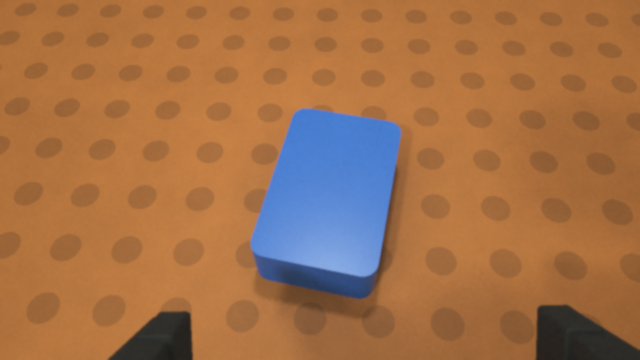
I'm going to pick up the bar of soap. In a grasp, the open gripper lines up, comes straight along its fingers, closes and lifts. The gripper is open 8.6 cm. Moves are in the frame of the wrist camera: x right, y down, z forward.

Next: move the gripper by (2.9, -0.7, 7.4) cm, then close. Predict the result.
A finger hits the bar of soap on the way in.

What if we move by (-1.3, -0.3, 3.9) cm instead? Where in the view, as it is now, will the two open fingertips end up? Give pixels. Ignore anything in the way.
(184, 300) and (445, 295)

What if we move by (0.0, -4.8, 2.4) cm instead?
(213, 160) and (500, 155)
